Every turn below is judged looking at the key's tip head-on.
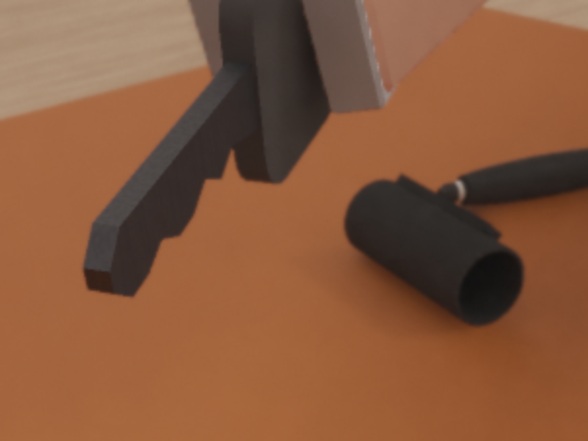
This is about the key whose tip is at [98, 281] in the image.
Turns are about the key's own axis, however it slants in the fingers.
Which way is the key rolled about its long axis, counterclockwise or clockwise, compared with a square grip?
Clockwise

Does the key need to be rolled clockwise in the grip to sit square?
No
